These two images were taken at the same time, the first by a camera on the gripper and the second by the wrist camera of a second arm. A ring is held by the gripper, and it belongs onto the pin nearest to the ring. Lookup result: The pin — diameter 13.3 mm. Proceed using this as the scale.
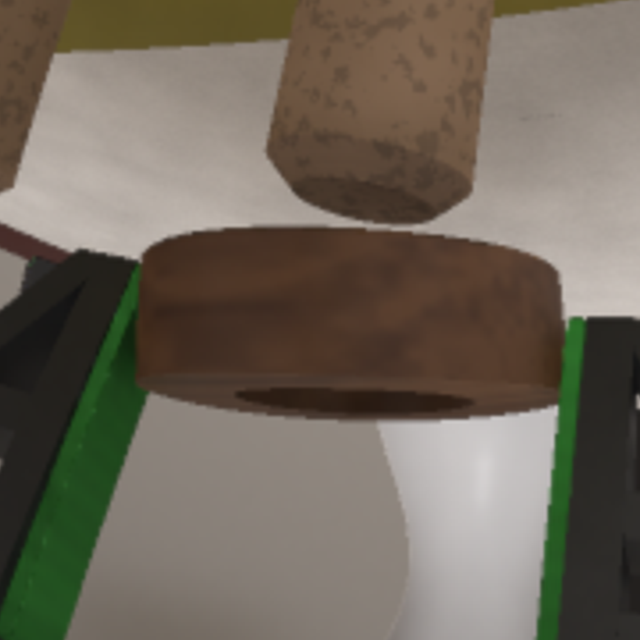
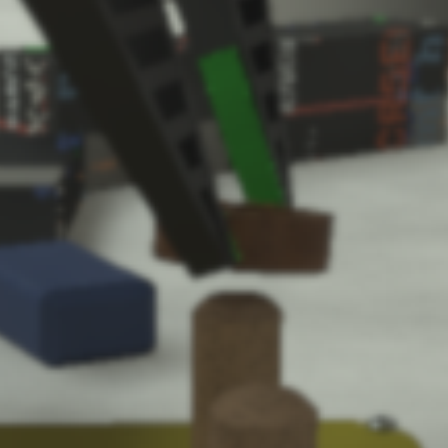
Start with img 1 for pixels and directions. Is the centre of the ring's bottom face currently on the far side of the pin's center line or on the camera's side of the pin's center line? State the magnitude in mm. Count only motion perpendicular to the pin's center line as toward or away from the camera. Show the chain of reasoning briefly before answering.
Img 1: leading end at x=350, y=278, pin at x=364, y=202
Img 2: leading end at x=240, y=263, pin at x=237, y=297
Let g be the gap along the axis, d the offset away from img 1's camera, and s the offset to the right in img 1
s ≈ -0.1 mm
In img 1 it looks 5.0 mm out along the axis: 0.96 g + 0.28 d = 5.0
In img 2 it looks 0.3 mm across the axis (right is positive): 0.84 d + 0.55 s = 0.3
Solving: g = 5.1 mm, d = 0.4 mm
Final answer: far side, 0.4 mm
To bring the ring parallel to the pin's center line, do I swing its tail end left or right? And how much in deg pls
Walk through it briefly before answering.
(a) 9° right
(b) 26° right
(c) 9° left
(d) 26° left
Leading end at x=350, y=278
10 mm back along its center line: x=356, y=434
If it were straight, that would be at x=330, y=431
The difference has a component of 25.9 px right
At about 17.35 px/mm, that's 25.9 / 17.35 = 1.5 mm
Its tail end leans asin(1.5 / 10) = 9° that way, so its leading end points left
Final answer: c
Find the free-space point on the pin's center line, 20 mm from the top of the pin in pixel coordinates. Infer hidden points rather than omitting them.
x=324, y=510
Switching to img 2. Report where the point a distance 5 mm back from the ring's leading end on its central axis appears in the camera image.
x=243, y=228
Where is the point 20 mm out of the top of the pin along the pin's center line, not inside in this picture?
x=239, y=158
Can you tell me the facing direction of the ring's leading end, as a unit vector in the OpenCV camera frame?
[-0.08, 0.96, 0.25]
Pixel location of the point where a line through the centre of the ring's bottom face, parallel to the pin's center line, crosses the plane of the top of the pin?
x=239, y=298
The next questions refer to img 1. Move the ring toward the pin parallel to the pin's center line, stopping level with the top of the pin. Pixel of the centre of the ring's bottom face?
x=361, y=204
